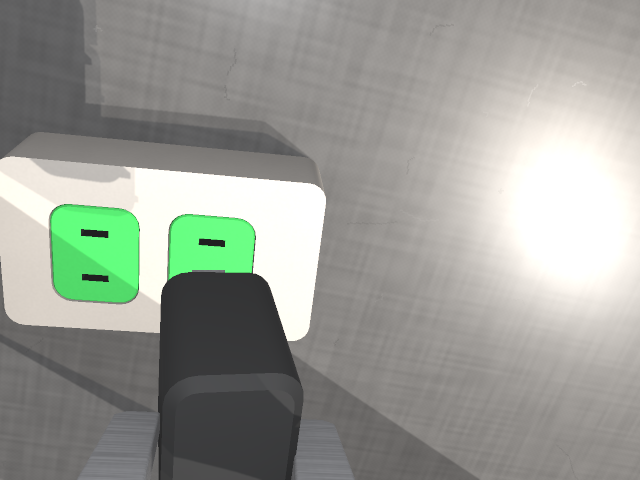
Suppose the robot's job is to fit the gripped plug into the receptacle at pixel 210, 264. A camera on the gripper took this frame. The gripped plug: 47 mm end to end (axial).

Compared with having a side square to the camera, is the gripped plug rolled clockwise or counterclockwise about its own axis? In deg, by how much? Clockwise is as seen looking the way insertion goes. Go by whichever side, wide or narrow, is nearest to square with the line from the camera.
10 degrees clockwise
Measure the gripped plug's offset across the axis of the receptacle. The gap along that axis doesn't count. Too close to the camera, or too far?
Too close.
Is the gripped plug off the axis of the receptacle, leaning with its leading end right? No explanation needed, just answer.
no
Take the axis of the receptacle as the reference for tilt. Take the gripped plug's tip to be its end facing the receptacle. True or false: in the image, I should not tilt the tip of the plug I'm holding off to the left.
True
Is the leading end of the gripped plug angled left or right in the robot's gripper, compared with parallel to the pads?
left
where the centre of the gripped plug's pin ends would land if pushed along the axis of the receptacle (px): (219, 221)
